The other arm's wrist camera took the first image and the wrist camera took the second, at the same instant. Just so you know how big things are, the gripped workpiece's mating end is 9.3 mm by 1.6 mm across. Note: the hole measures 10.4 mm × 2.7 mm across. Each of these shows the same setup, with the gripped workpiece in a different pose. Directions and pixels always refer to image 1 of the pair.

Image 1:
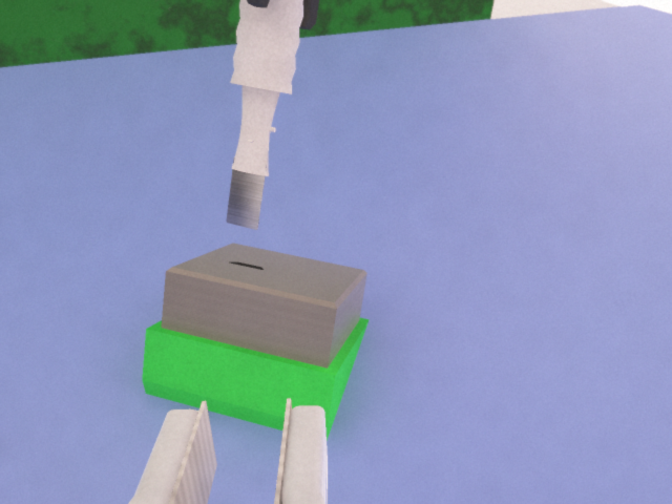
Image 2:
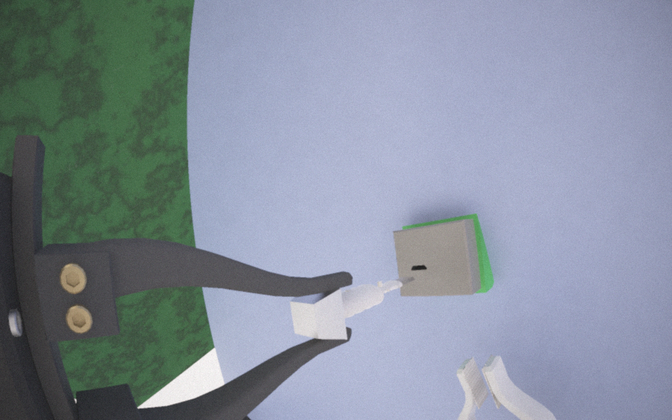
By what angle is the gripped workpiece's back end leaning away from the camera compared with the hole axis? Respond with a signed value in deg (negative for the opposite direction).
-3
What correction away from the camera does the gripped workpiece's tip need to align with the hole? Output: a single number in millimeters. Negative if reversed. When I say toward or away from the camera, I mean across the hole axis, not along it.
3.2
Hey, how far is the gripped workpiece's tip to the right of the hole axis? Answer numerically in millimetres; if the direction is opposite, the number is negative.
-2.4
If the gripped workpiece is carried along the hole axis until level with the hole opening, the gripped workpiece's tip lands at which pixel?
[238, 267]
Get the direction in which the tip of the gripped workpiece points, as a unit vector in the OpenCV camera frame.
[-0.17, 0.95, 0.26]
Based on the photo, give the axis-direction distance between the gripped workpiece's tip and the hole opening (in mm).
11.5 mm

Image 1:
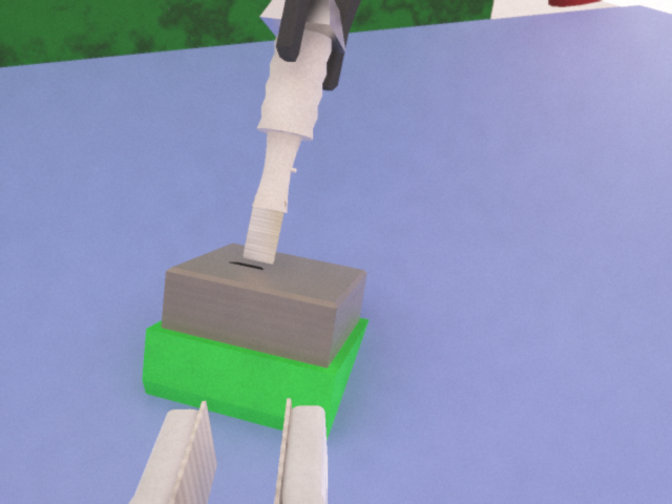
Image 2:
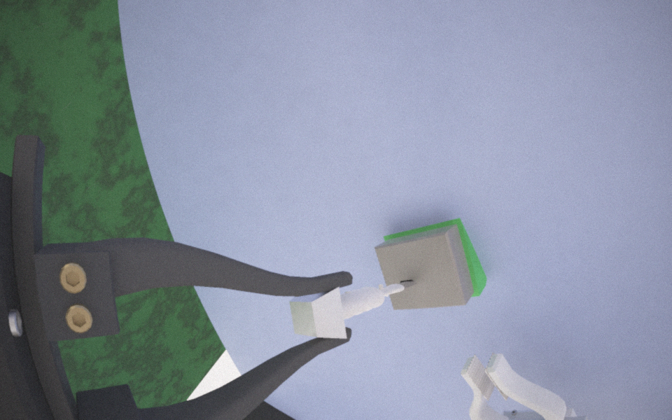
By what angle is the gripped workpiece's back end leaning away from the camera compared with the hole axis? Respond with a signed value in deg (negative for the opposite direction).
11
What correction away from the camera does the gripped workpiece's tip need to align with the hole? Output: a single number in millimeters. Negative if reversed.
0.8
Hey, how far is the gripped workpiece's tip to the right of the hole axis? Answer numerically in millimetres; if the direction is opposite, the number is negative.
3.0
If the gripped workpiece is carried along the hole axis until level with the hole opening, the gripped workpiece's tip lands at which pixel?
[258, 267]
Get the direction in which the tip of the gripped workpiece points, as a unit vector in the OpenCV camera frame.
[-0.20, 0.98, 0.02]
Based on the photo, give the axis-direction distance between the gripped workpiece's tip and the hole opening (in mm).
1.8 mm
